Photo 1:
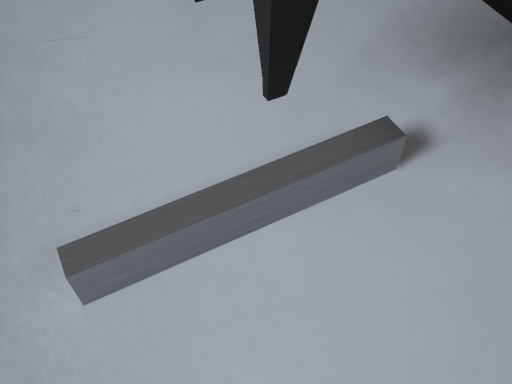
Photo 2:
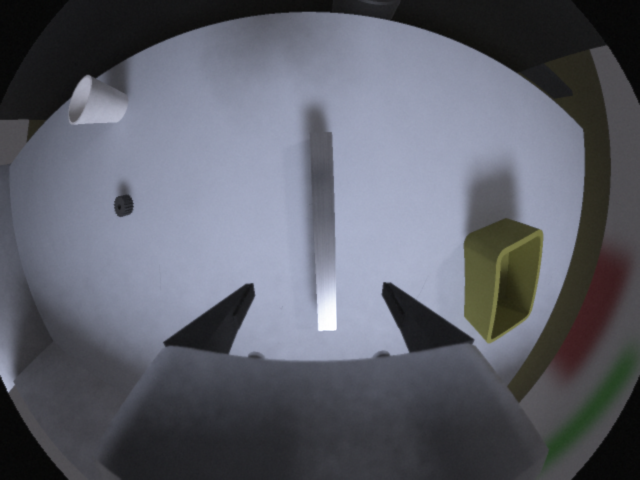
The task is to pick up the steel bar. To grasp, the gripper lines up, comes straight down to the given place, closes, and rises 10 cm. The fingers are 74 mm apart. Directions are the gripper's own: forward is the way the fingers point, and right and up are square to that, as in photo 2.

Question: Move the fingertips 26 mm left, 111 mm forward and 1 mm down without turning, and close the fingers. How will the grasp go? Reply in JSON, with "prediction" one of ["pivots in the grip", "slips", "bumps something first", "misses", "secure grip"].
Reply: {"prediction": "bumps something first"}

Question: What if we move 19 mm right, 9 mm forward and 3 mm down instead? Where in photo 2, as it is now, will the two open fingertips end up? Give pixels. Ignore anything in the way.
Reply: (288, 287) and (404, 283)

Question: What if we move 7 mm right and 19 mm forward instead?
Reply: (272, 275) and (384, 274)

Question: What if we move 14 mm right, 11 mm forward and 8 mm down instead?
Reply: (281, 292) and (395, 290)

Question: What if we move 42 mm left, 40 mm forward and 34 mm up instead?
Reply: (212, 219) and (310, 217)

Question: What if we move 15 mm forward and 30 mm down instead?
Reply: (265, 315) and (370, 315)

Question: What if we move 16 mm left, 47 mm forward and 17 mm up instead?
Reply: (248, 238) and (345, 237)

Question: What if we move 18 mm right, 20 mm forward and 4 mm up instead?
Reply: (288, 269) and (399, 267)

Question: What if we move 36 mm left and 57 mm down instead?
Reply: (221, 352) and (320, 358)
